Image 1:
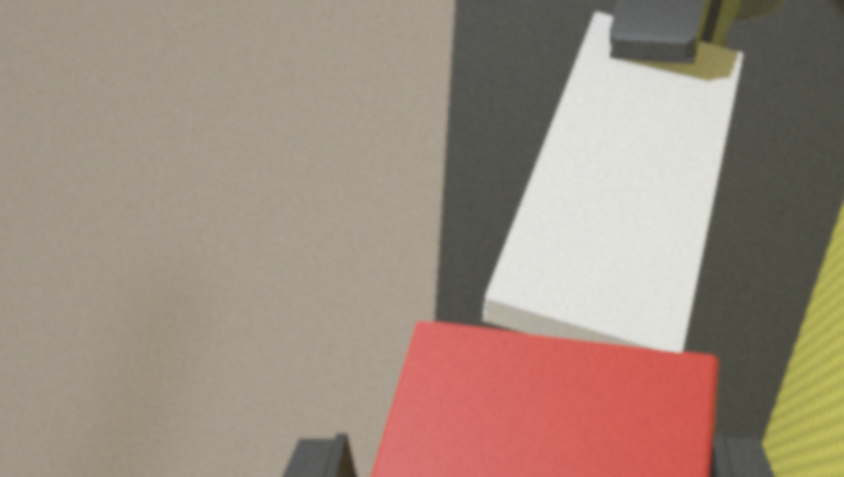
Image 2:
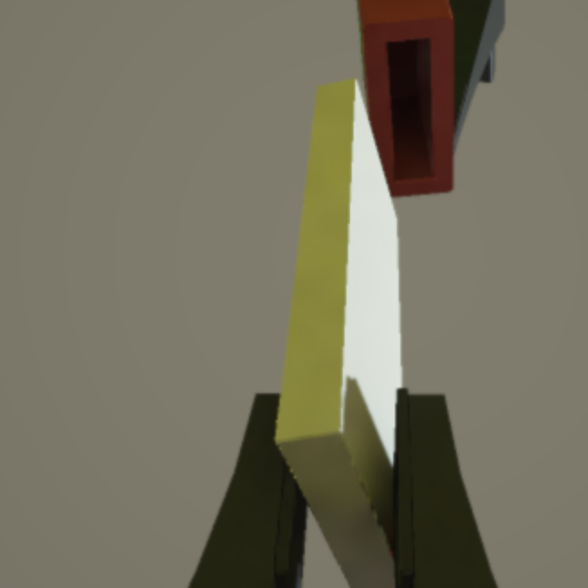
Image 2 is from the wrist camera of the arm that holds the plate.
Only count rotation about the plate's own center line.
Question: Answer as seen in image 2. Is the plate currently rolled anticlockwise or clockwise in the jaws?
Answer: anticlockwise
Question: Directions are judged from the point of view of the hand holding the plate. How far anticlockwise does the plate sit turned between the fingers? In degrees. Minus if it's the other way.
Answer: 14
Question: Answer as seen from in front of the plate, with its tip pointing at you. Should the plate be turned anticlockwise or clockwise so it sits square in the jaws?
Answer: anticlockwise
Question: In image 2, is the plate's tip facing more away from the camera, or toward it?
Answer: away
